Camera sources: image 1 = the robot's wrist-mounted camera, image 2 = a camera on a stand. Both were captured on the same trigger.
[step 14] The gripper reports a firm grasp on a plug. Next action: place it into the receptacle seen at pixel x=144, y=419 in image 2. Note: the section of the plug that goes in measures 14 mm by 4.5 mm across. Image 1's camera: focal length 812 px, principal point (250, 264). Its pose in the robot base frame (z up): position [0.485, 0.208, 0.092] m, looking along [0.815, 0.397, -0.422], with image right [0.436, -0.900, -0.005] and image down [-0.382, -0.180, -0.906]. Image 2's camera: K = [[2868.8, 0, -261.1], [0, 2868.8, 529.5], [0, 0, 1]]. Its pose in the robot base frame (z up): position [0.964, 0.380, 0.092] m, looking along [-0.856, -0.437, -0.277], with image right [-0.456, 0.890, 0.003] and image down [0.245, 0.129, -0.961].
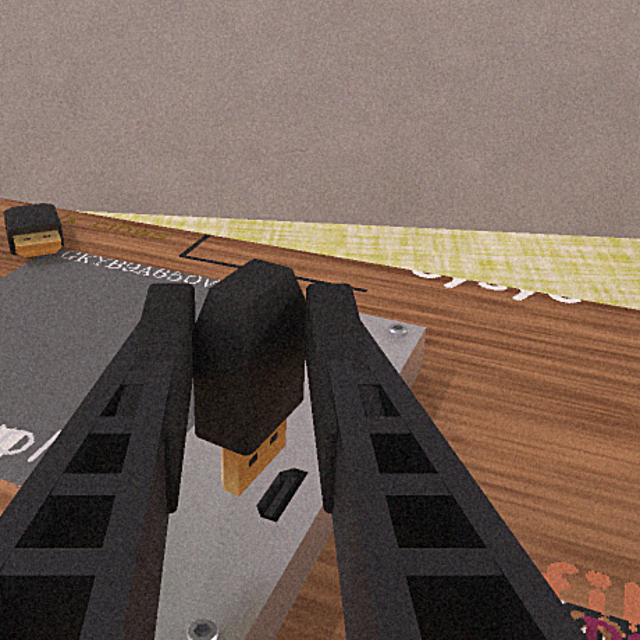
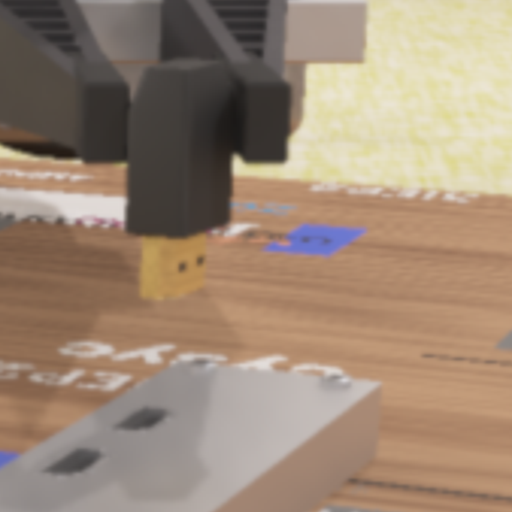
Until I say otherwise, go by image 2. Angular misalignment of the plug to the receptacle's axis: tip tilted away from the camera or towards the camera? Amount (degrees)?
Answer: towards, 1°
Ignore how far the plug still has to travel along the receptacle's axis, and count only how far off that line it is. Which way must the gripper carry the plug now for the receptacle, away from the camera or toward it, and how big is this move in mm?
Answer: Toward the camera, 12.9 mm.
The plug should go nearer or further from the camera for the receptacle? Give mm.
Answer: Nearer, 12.9 mm.
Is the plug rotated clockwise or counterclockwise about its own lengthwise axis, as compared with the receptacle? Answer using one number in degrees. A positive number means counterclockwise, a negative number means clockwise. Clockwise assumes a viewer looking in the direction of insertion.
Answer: -6
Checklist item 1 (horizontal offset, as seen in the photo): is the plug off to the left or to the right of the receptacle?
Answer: Right
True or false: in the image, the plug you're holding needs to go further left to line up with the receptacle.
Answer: True
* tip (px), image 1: (250, 466)
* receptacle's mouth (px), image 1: (280, 492)
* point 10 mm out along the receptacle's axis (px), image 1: (281, 446)
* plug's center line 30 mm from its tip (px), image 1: (251, 294)
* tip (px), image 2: (175, 291)
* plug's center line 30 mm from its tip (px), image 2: (183, 80)
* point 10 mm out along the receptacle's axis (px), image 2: (147, 349)
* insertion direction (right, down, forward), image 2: [0.00, 0.96, 0.28]
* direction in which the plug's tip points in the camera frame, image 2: [0.00, 0.96, 0.27]
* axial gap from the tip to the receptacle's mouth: 15.8 mm
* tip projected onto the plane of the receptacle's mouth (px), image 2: (170, 399)
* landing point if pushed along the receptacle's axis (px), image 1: (251, 543)
